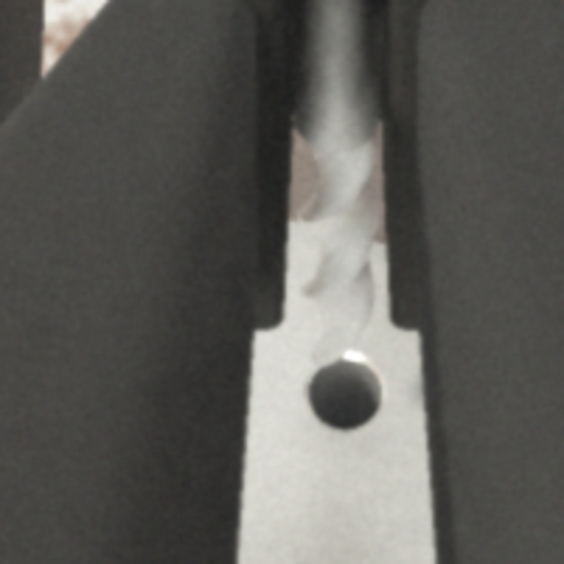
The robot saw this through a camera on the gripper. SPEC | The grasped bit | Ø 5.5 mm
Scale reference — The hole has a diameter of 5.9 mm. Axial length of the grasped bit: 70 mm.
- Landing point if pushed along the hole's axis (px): (336, 378)
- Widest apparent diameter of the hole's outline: 74 px
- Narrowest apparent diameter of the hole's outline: 72 px
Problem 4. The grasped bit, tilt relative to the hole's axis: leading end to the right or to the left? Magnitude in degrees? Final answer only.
0 degrees
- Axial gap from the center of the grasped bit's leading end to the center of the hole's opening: 8.9 mm
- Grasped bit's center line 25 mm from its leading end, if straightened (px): (336, 206)
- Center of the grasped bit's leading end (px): (336, 339)
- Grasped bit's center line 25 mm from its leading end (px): (336, 206)
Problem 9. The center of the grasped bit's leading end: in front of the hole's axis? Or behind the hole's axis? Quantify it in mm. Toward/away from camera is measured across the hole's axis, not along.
1.1 mm behind
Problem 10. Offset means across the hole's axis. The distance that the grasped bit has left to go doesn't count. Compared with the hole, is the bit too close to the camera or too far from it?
Too far
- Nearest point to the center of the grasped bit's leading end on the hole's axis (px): (345, 353)
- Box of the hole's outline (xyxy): [308, 356, 381, 428]
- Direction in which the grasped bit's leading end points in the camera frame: [0.00, 0.53, 0.85]
